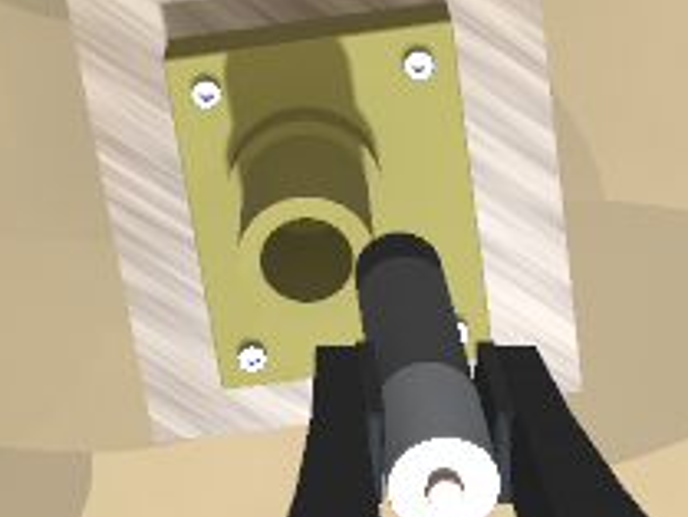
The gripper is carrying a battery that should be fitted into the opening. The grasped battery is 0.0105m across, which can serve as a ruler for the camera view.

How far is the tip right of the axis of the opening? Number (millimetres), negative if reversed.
+11.2
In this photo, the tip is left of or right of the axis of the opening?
Right
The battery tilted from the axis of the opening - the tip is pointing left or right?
Left
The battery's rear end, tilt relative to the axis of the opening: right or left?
Right
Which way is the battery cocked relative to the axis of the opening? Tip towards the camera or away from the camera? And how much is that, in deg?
1.0° away
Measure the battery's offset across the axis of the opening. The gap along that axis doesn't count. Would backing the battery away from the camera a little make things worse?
No
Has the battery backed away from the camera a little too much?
No
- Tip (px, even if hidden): [397, 270]
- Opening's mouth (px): [306, 260]
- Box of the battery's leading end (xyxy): [355, 232, 439, 308]
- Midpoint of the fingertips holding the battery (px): [422, 381]
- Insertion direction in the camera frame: [0.03, -0.29, 0.96]
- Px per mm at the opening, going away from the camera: 7.0
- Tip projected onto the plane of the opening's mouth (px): [391, 224]
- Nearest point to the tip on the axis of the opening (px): [307, 308]
